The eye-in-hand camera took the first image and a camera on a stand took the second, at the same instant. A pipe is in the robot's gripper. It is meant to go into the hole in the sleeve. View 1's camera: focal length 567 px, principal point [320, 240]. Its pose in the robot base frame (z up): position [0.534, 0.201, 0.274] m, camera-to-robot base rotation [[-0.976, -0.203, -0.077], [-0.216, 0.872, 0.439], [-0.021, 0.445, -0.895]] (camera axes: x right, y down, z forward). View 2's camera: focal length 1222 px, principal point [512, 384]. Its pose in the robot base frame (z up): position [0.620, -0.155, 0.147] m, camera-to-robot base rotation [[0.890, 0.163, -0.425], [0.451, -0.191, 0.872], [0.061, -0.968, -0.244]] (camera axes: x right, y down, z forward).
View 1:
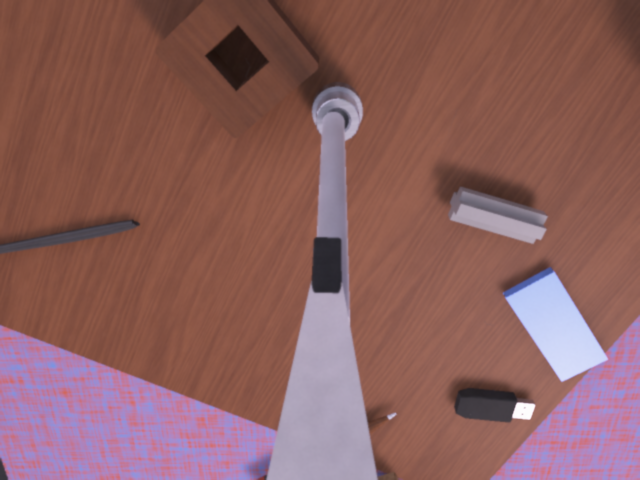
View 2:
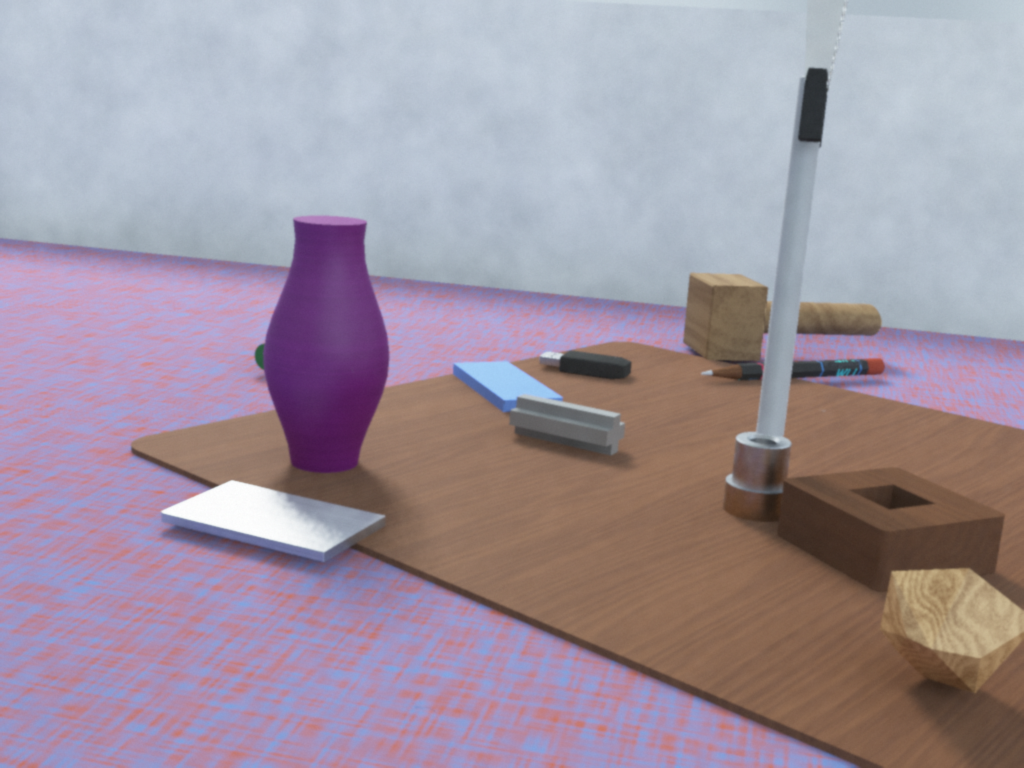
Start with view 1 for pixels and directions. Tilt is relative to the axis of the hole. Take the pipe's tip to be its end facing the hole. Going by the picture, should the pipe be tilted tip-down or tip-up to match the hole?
tip-down
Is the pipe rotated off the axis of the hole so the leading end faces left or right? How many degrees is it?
0°
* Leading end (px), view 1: [333, 122]
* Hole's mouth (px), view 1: [337, 121]
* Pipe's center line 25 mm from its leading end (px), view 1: [333, 147]
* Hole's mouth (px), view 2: [763, 439]
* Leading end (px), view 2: [769, 434]
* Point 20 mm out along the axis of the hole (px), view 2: [770, 385]
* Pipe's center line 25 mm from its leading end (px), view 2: [778, 364]
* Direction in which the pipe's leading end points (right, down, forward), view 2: [-0.10, 0.99, 0.09]
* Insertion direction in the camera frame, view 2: [-0.06, 0.97, 0.24]
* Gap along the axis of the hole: 2.3 mm
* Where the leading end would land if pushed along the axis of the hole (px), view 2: [769, 440]
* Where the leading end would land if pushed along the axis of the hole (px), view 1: [333, 120]
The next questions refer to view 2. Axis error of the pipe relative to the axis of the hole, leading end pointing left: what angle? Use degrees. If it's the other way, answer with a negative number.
0
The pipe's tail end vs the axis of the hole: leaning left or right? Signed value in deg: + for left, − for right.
0
